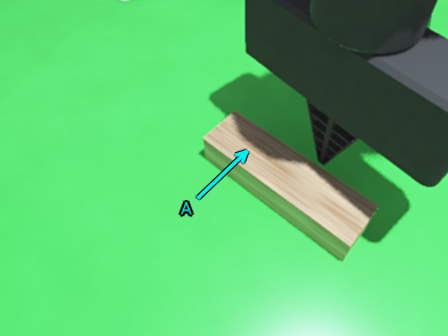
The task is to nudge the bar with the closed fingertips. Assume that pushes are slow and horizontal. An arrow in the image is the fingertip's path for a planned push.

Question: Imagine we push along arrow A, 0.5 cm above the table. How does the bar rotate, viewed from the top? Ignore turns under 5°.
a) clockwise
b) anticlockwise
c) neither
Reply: a
